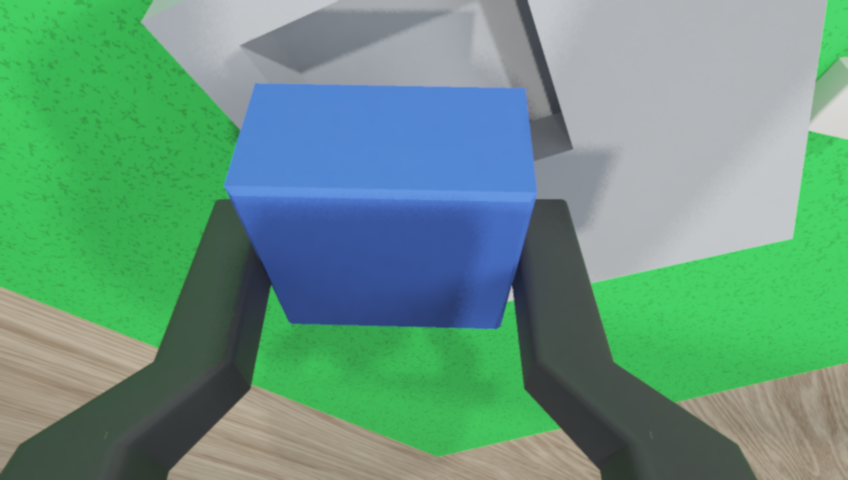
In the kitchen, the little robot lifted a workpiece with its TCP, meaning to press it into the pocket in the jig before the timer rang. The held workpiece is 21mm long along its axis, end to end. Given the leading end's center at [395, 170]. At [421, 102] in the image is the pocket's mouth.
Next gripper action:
Swing the workpiece's rear end 4° nearer to the camera, pivoting on its leading end. Twist it 24° anticlockwise, as seen from its rear end. Move the workpiece 4 mm to the right and 4 mm nearer to the camera. Then guide it straight in.

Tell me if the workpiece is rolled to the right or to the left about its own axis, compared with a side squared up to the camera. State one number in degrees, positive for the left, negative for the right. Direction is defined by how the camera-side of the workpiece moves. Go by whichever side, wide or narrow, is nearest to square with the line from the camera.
5

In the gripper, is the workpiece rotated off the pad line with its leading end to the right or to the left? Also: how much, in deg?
2° right
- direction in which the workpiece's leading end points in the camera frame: [0.03, -0.83, 0.56]
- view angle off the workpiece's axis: 49°
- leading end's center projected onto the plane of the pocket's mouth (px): [397, 119]
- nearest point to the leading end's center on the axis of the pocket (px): [421, 153]
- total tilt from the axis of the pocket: 4°
